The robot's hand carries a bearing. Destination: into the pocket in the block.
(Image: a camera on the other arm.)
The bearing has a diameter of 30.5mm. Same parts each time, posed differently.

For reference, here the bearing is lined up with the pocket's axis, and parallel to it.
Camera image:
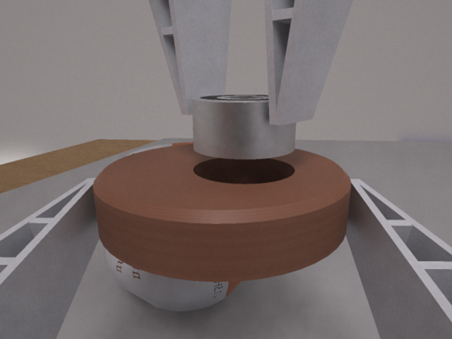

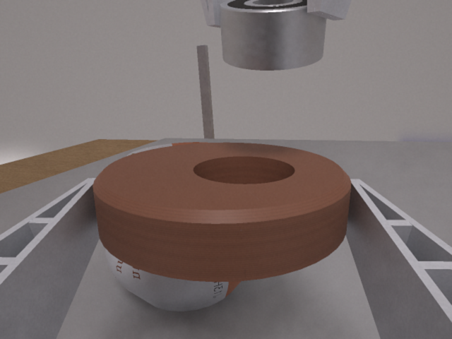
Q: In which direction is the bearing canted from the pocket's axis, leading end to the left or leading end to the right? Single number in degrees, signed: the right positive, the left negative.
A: +2
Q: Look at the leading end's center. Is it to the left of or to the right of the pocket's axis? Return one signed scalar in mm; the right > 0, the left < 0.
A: +8.1
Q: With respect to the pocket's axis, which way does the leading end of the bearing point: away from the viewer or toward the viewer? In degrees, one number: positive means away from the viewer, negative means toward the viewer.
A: +18
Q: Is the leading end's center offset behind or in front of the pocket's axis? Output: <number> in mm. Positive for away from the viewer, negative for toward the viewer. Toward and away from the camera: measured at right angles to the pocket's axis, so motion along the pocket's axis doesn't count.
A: +9.8

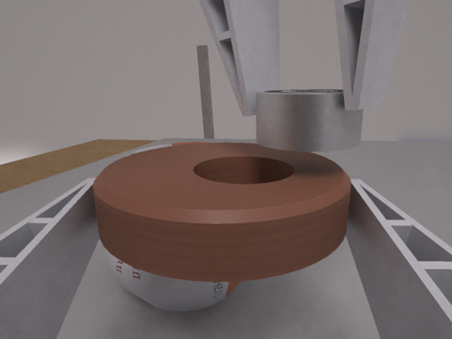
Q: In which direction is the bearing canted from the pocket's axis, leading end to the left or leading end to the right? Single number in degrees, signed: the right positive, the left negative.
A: +1
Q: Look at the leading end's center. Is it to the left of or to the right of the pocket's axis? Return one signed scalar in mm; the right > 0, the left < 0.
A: +18.8
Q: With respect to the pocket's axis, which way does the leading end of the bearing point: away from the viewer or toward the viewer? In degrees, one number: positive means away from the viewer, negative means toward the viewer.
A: -1

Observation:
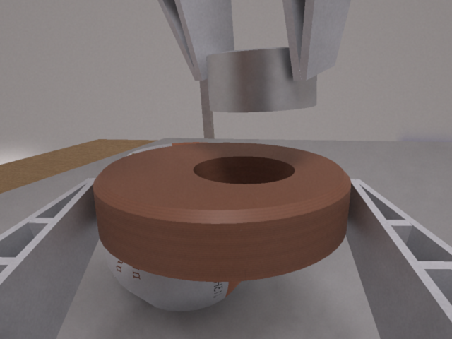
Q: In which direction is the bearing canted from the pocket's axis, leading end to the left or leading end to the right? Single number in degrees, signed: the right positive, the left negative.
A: +3
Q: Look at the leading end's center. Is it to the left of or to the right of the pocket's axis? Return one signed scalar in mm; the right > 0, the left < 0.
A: +5.3
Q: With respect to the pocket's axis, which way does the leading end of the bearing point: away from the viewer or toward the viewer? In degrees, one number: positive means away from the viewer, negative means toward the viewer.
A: 0
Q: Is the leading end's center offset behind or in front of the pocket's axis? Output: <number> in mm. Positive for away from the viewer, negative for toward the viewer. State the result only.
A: -1.2

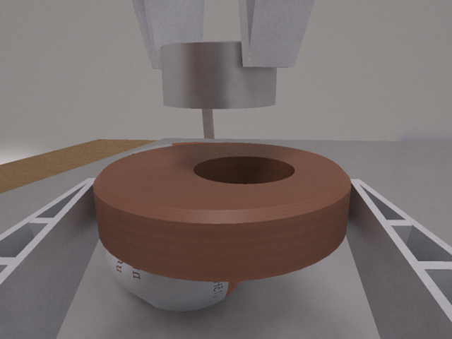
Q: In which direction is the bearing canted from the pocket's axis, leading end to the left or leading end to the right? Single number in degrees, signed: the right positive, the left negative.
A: 0
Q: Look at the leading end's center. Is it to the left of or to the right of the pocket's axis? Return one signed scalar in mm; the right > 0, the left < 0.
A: -6.9
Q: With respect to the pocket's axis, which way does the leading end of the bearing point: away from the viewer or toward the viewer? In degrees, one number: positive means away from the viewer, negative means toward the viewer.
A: 0
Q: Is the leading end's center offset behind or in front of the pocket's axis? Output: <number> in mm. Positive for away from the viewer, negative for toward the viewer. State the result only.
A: -6.3

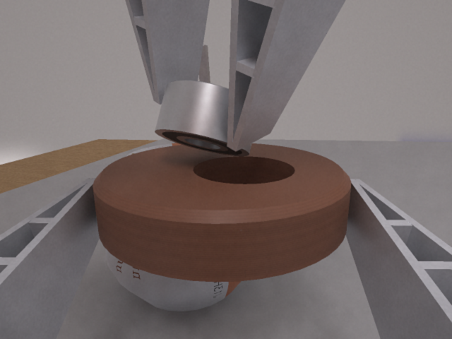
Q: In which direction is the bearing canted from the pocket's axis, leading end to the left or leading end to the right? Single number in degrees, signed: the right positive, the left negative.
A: -14
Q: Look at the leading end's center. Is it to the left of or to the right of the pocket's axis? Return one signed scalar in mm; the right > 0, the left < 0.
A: -12.9
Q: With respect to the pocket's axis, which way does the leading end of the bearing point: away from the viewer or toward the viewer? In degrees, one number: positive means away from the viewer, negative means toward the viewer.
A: -21
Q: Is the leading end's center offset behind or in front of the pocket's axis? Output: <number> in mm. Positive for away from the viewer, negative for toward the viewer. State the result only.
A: +4.7

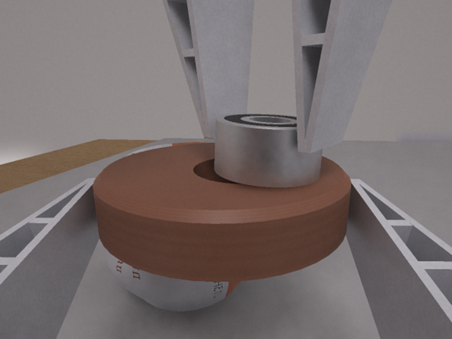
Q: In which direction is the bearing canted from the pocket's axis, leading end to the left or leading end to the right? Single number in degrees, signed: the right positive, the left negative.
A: -3
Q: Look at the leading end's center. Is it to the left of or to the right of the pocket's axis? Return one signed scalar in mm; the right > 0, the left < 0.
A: +6.7
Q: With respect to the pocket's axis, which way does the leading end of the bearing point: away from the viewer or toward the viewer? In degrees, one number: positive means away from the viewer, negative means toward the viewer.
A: 0
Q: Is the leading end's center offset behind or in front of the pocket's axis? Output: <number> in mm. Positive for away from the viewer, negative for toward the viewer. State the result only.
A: -4.8

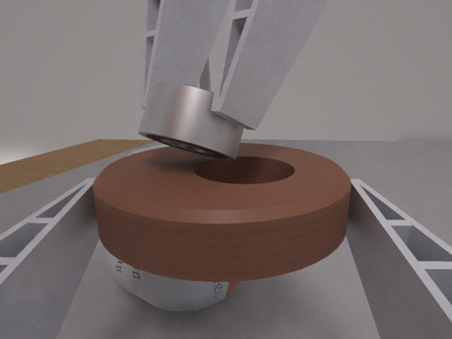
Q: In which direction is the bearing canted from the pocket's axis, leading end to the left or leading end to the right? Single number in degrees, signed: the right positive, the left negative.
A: -16
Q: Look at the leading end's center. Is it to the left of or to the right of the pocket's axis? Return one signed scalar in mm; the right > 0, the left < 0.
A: -17.2
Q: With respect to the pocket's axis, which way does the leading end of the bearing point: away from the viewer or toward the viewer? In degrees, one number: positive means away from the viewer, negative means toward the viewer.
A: -19
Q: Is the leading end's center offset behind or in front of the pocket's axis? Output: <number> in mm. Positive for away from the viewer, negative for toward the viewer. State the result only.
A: +1.8
